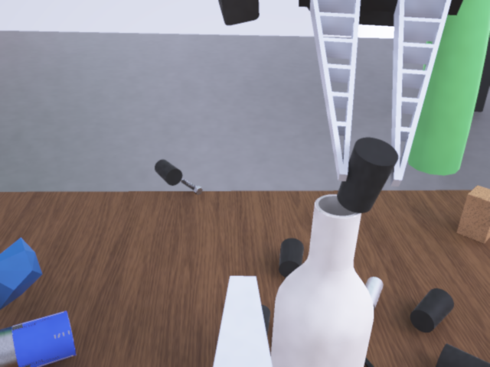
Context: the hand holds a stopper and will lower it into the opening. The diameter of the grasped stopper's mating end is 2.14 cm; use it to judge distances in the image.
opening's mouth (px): [338, 205]
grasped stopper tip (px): [354, 199]
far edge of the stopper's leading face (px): [356, 188]
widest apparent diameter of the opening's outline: 40 px
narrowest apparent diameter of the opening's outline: 19 px
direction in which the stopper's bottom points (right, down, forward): [-0.16, 0.73, 0.67]
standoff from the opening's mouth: 4.0 mm
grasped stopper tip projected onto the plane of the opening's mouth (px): [353, 206]

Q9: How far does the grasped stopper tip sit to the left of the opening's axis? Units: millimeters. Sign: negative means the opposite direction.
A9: -8.4

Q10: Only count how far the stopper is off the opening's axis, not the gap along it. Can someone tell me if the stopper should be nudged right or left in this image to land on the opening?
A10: It should be nudged left.

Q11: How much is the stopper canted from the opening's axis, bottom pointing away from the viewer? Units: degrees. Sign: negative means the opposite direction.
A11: 12

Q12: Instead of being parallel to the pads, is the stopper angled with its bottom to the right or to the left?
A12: left
